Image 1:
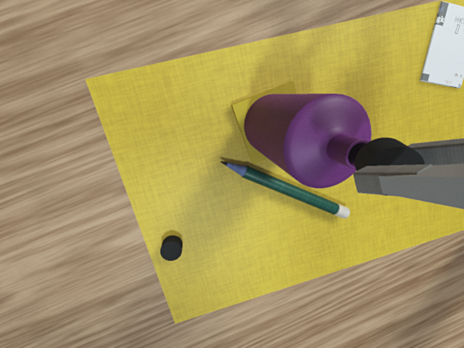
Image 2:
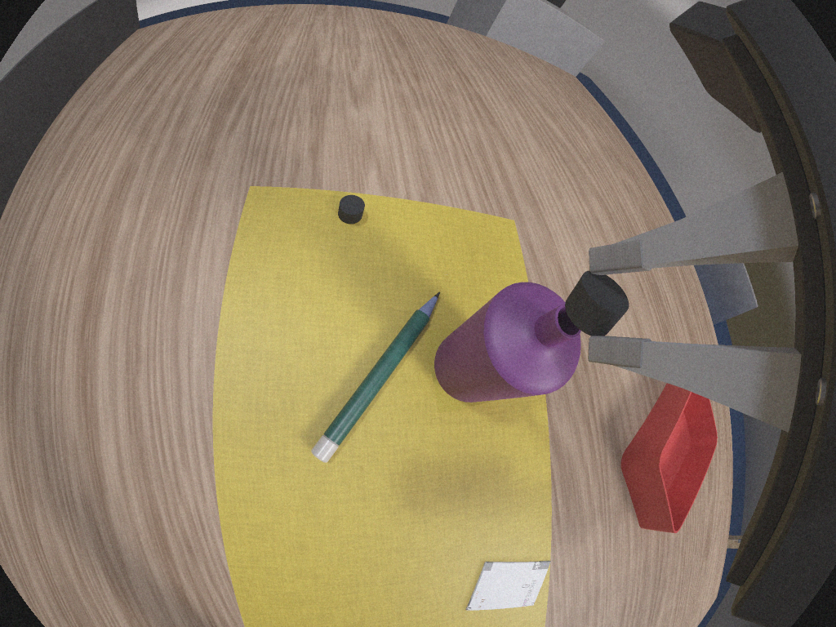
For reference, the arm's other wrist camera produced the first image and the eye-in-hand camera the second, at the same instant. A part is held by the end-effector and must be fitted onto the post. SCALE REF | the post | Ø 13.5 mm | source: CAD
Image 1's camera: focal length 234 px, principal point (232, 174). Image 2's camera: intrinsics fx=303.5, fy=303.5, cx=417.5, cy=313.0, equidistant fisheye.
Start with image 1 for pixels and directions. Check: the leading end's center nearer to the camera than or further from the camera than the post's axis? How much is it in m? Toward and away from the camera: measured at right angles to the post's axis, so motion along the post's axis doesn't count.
0.001 m further

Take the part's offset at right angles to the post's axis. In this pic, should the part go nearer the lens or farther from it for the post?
Nearer

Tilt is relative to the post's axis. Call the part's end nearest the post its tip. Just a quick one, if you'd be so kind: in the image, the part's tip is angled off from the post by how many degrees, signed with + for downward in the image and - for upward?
-12°

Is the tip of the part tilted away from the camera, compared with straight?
Yes

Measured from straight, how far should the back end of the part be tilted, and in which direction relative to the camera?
19°, away from the camera
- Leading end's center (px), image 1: (380, 160)
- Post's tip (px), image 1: (359, 154)
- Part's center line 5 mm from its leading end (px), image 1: (385, 164)
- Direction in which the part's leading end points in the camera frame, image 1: [0.18, -0.41, 0.90]
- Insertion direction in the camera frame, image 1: [-0.19, -0.32, 0.93]
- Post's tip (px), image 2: (569, 320)
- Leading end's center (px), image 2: (587, 315)
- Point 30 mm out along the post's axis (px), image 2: (626, 291)
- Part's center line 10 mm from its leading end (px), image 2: (602, 295)
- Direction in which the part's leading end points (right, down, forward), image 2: [-0.14, 0.64, 0.76]
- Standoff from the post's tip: 0.010 m
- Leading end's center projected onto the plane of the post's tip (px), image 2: (570, 323)
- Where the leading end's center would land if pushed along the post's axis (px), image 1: (361, 153)
